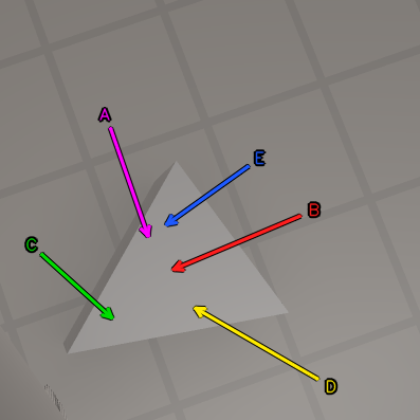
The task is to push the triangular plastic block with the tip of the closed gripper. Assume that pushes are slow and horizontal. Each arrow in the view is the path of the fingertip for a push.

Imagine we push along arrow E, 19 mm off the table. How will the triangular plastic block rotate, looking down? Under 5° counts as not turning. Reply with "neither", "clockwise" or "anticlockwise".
anticlockwise
